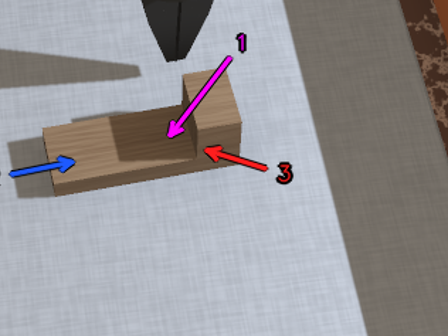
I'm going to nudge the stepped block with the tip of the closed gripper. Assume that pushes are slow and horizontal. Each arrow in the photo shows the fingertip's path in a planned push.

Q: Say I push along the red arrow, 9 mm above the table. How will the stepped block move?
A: It slides, and turns counterclockwise by about 10° (seen from above).
